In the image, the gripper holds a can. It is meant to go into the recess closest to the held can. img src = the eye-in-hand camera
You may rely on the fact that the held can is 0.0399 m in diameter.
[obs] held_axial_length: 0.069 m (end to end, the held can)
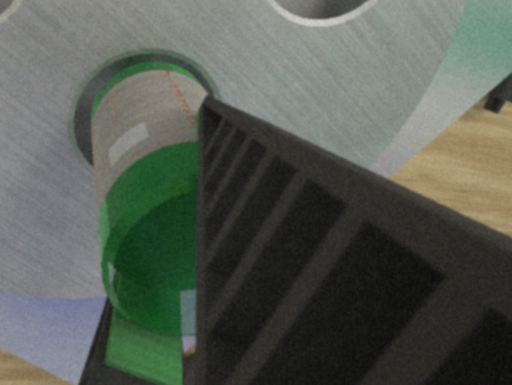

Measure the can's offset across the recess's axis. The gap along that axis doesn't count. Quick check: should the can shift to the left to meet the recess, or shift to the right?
It should shift to the left.

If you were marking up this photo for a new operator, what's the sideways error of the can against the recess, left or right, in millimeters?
Right, 1.7 mm

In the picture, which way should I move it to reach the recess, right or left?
left

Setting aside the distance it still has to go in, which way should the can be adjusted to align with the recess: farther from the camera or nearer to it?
Farther

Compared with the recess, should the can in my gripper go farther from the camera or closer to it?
It should go farther from the camera.

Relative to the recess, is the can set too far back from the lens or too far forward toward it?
Too far forward toward the lens, 2.6 mm.
